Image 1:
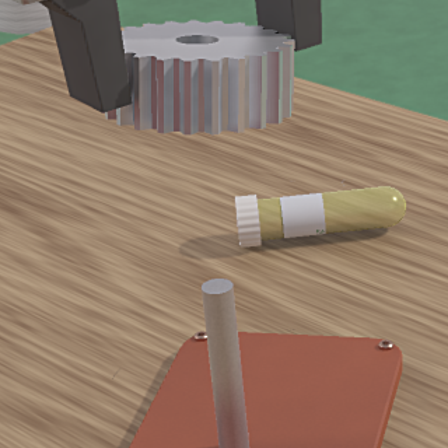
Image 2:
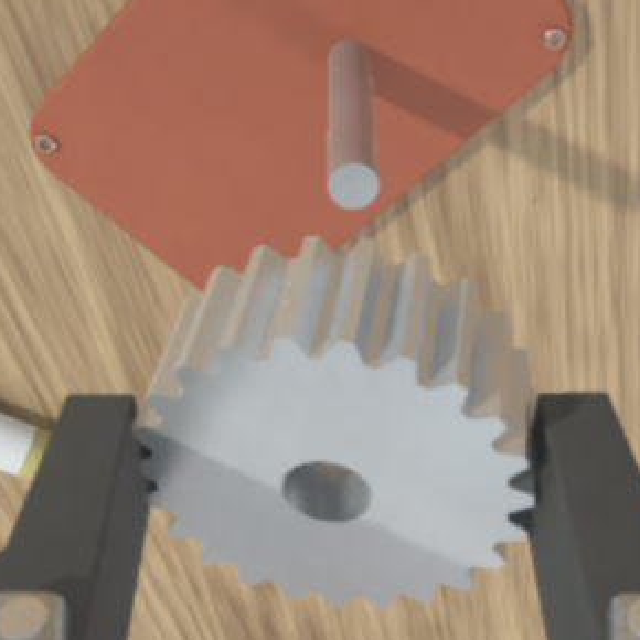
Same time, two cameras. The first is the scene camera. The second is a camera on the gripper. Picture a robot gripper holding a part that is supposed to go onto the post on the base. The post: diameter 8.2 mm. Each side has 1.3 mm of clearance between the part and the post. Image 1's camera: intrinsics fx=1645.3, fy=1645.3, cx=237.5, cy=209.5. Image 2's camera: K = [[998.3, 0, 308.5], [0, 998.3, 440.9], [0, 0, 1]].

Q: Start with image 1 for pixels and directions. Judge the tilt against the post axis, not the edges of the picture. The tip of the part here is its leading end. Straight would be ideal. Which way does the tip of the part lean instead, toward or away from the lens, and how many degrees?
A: Toward the lens, 8°
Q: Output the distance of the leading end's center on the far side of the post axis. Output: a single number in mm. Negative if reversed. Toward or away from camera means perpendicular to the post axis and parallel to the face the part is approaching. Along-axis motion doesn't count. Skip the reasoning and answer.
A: 3.0
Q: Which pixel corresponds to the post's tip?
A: (217,286)
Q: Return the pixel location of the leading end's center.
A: (197,109)
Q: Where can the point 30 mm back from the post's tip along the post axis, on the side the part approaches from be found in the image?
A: (205,181)
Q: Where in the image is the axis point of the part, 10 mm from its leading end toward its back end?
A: (197,70)
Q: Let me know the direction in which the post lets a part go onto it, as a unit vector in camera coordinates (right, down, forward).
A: [0.09, 0.90, 0.44]
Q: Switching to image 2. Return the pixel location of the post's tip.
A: (353,186)
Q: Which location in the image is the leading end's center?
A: (348,389)
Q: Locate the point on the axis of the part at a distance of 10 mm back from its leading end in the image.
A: (336,445)
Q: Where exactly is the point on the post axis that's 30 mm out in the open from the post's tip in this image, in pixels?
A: (356,291)
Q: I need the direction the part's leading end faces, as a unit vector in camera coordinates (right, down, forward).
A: [0.17, -0.72, 0.67]
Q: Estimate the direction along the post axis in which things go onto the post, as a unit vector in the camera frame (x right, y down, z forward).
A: [0.02, -0.68, 0.73]
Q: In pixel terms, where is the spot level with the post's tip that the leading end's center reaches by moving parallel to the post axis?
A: (345,201)
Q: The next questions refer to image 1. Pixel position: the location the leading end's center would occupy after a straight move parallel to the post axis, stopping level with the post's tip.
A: (215,280)
